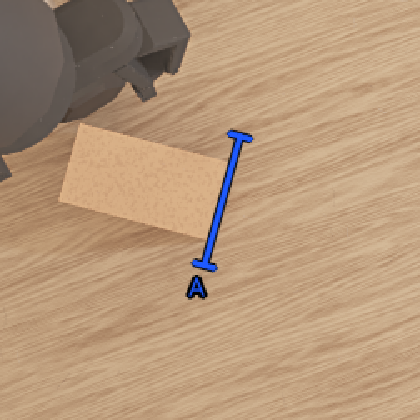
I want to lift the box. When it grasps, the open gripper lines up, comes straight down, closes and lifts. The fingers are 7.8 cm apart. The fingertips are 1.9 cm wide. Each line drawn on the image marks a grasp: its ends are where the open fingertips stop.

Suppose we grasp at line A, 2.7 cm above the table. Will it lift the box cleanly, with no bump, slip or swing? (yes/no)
yes
